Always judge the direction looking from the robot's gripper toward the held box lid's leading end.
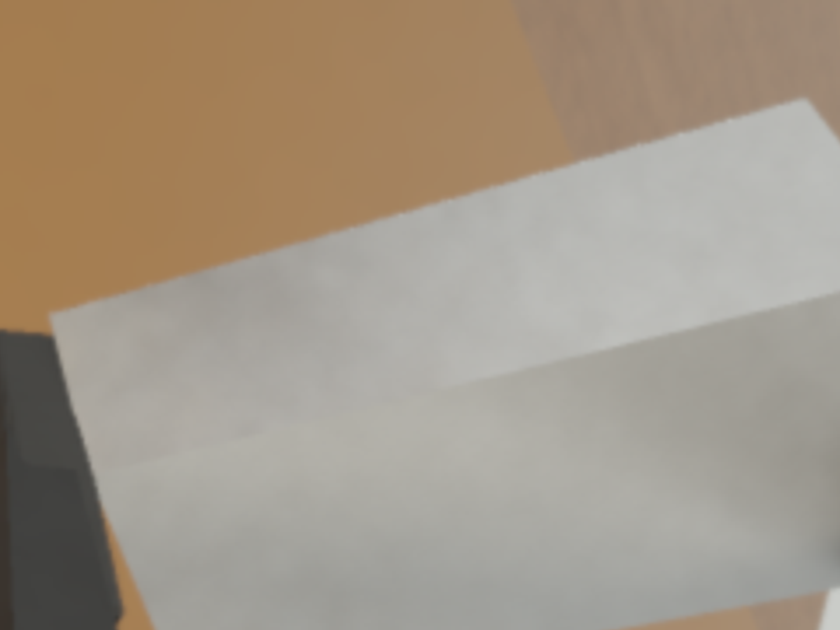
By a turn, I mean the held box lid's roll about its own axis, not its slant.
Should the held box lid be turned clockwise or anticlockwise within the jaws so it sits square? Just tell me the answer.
Clockwise
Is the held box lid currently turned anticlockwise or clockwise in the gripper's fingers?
Anticlockwise
